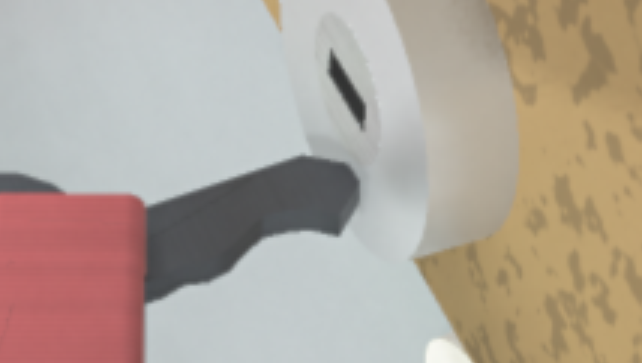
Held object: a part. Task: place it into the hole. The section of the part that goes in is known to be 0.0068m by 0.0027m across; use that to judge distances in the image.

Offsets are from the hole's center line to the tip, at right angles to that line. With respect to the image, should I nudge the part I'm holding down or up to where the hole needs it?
up
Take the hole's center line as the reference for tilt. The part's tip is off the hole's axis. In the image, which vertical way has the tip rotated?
Up
